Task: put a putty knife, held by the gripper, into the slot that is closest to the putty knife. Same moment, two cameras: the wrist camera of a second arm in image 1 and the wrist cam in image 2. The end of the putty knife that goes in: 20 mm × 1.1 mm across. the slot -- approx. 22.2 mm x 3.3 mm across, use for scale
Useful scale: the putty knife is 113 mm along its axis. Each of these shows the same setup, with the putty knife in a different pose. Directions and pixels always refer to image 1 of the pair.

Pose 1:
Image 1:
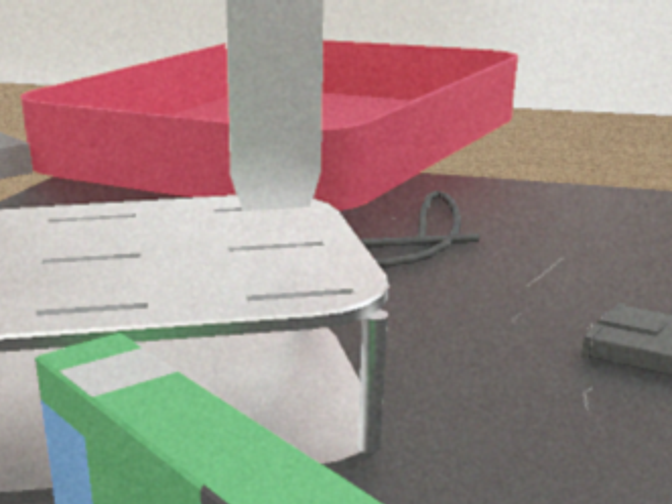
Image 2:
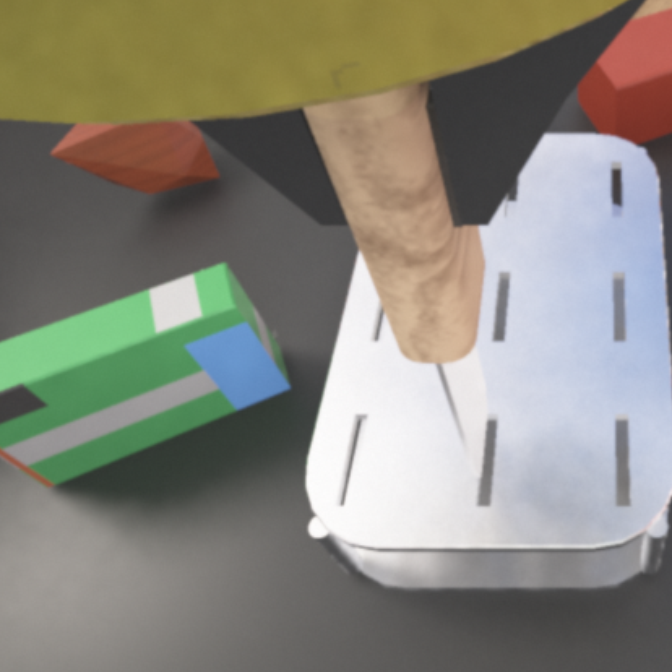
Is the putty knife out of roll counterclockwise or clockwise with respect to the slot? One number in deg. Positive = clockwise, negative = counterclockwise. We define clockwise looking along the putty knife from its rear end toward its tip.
0
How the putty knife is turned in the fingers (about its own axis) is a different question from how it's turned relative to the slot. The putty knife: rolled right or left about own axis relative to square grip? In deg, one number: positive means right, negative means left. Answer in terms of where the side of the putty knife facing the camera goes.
0
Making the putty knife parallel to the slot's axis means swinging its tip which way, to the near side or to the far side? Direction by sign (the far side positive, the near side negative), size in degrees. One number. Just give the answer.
0
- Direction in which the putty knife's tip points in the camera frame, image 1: [0.02, 0.85, 0.52]

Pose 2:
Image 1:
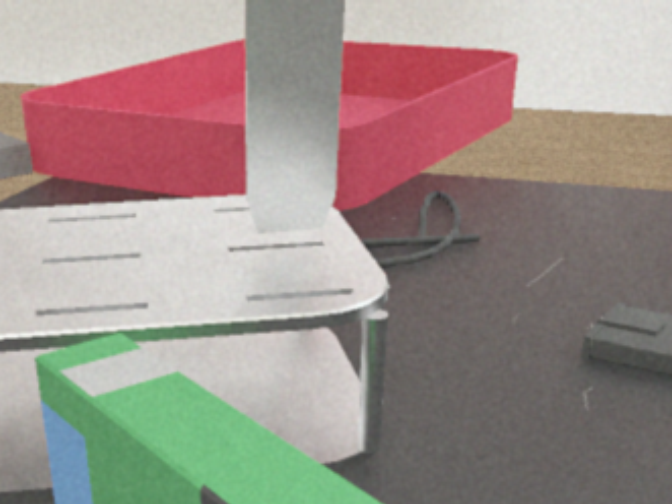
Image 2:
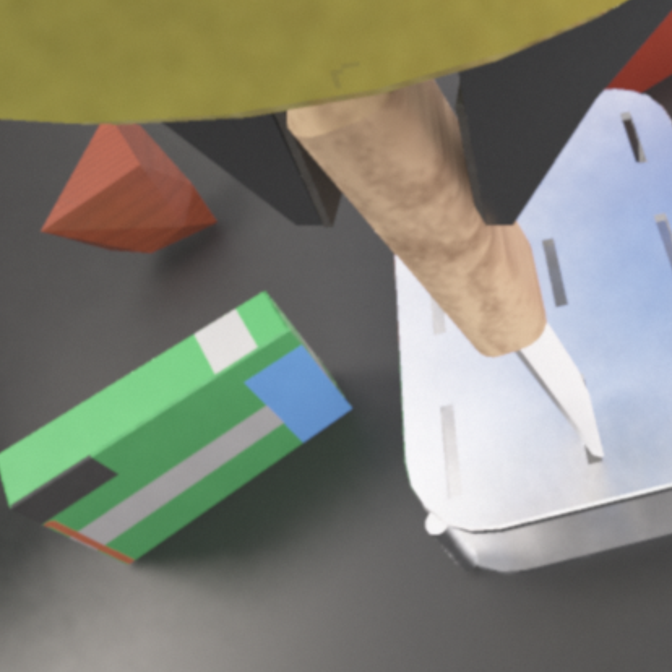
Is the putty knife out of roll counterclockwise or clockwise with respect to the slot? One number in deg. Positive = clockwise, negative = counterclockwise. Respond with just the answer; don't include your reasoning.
-1
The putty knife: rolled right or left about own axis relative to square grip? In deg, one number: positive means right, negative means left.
13
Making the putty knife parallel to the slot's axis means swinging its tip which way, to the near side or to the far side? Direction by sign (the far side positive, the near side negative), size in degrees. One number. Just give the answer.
-10
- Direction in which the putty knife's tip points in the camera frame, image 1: [0.01, 0.75, 0.66]

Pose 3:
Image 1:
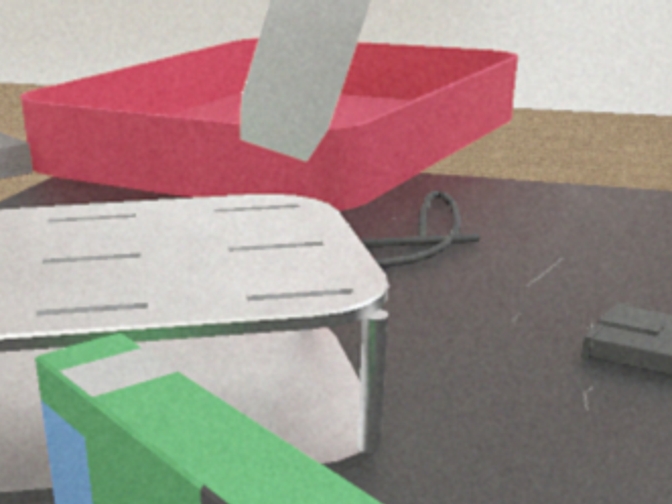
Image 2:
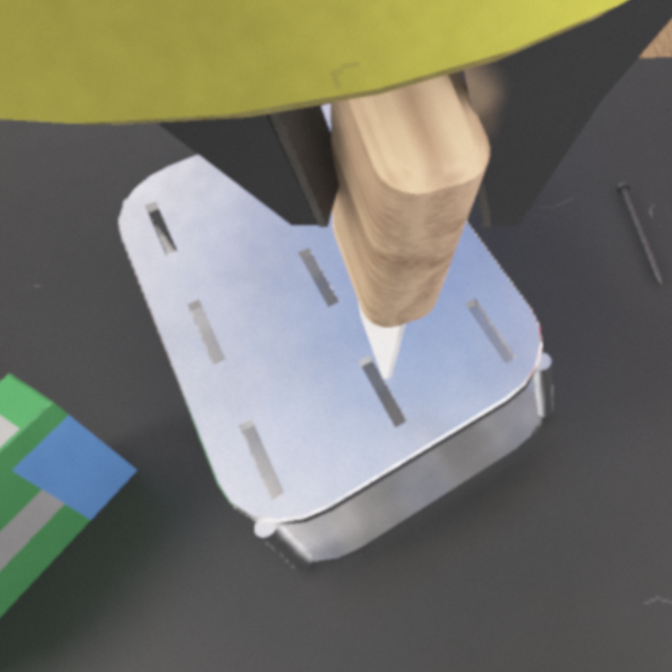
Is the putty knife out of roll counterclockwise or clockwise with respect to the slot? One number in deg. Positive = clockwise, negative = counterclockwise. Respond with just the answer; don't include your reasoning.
7
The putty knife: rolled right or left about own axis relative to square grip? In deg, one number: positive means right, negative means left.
25
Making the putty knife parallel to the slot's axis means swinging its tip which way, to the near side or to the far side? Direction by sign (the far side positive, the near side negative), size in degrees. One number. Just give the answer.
9
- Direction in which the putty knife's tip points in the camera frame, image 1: [-0.30, 0.87, 0.38]
